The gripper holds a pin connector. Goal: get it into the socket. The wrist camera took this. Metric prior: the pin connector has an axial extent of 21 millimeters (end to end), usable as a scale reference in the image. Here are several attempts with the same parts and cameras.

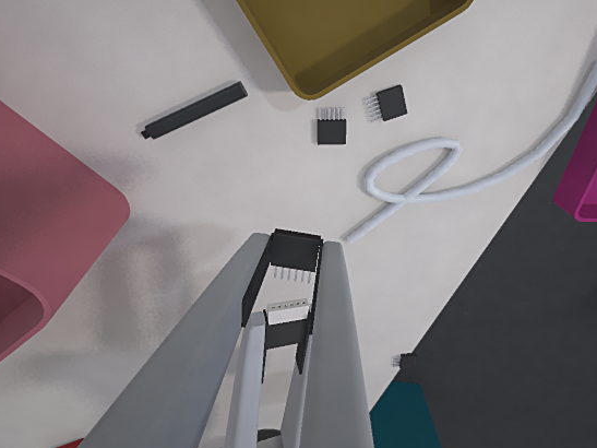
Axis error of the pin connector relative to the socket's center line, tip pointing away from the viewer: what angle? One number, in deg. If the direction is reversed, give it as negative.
0

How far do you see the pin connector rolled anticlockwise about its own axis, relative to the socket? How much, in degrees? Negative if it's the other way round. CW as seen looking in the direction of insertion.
-23

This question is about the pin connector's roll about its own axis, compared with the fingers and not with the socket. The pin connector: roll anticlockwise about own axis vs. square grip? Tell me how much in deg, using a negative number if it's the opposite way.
-1

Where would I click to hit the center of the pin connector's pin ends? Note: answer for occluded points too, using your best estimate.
(291, 280)

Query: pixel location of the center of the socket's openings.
(288, 304)

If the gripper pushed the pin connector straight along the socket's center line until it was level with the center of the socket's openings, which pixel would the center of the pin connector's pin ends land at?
(287, 314)

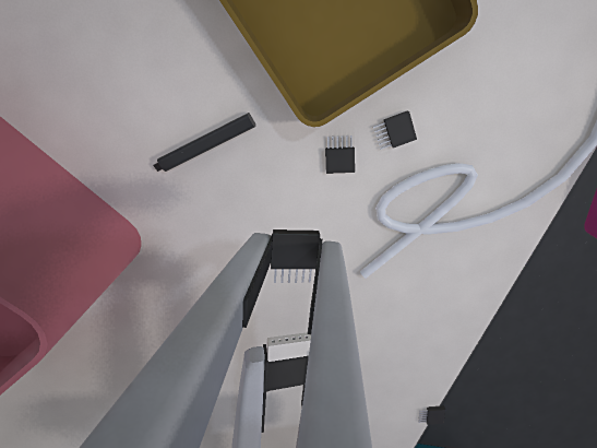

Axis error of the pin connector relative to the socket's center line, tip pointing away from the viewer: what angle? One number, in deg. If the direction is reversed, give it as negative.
0

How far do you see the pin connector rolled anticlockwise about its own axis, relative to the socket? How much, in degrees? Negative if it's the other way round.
-6

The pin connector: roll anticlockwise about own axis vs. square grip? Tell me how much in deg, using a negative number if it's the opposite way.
+12

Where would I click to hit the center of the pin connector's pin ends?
(292, 282)

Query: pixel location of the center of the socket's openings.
(290, 338)

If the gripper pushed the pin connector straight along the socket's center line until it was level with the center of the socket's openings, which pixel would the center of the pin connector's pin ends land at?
(288, 329)

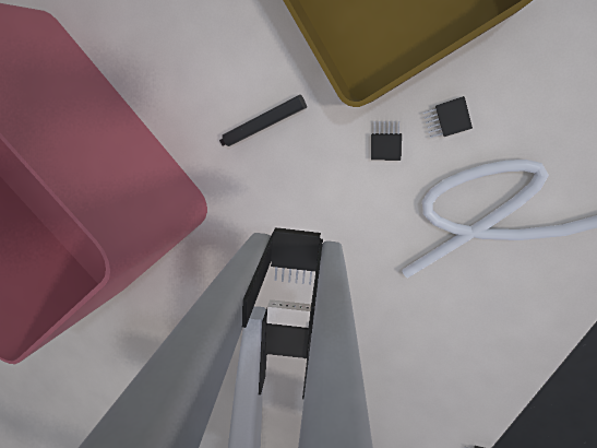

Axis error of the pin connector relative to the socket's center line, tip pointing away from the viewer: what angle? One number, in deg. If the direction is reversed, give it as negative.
0

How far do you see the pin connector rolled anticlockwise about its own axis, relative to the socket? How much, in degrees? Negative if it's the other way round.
0

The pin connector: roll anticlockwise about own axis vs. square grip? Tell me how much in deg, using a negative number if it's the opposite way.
0

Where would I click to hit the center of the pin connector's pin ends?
(292, 282)

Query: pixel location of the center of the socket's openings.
(290, 305)

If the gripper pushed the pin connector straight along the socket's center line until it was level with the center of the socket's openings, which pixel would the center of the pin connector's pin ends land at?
(290, 305)

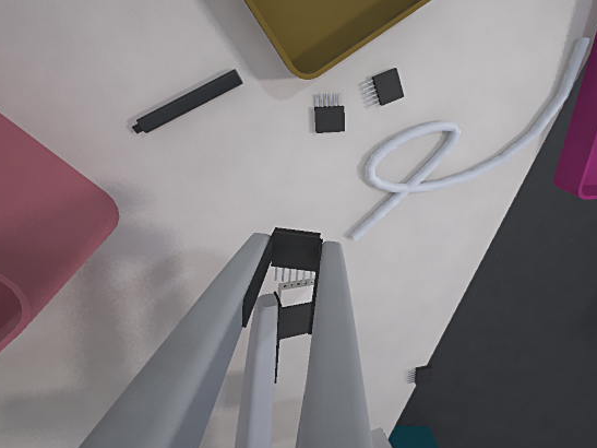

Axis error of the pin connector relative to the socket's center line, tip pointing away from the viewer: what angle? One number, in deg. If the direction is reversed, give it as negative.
0

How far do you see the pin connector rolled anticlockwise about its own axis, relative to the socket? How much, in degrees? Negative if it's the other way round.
-26

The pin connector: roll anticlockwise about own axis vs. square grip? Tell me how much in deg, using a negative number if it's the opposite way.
-1

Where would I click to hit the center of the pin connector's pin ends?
(292, 282)

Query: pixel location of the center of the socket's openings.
(301, 283)

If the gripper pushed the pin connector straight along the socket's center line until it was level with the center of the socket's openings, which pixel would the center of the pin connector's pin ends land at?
(292, 284)

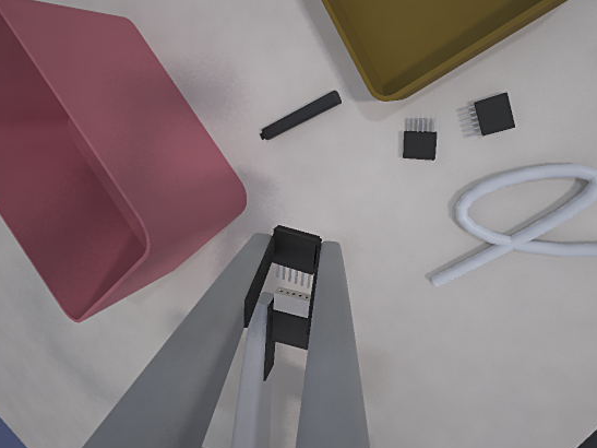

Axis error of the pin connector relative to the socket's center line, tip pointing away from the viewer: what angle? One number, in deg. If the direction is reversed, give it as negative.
0

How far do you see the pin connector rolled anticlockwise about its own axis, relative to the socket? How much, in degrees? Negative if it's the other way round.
-7

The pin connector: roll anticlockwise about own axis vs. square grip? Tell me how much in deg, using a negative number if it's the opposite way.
-19

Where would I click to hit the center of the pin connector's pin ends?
(292, 282)

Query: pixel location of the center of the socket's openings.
(297, 294)

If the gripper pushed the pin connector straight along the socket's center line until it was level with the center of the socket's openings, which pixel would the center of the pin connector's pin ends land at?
(291, 295)

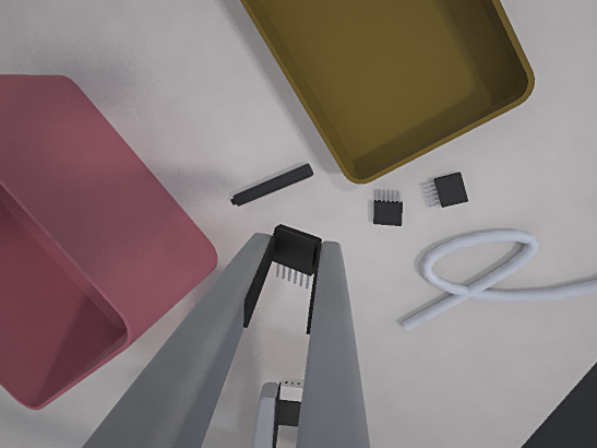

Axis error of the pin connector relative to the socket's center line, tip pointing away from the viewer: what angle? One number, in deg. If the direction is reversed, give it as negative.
0

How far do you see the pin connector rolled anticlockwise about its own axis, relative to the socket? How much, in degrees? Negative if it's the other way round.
-24

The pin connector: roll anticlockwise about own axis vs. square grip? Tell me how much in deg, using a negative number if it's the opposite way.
-24

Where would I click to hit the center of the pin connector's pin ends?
(291, 282)

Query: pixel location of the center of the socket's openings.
(301, 383)

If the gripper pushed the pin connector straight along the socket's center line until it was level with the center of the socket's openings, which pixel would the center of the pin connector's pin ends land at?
(283, 379)

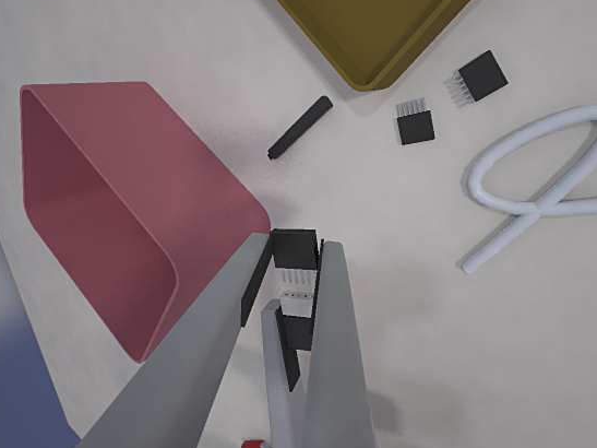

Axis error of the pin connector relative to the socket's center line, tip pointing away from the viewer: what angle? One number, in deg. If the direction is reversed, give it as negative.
0

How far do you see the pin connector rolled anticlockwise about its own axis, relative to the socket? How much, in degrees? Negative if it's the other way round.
0

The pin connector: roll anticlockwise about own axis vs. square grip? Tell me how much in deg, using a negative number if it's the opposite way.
-17

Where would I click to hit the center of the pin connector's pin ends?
(300, 283)

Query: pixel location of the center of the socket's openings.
(302, 295)

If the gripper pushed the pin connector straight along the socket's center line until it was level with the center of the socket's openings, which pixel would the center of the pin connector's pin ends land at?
(302, 295)
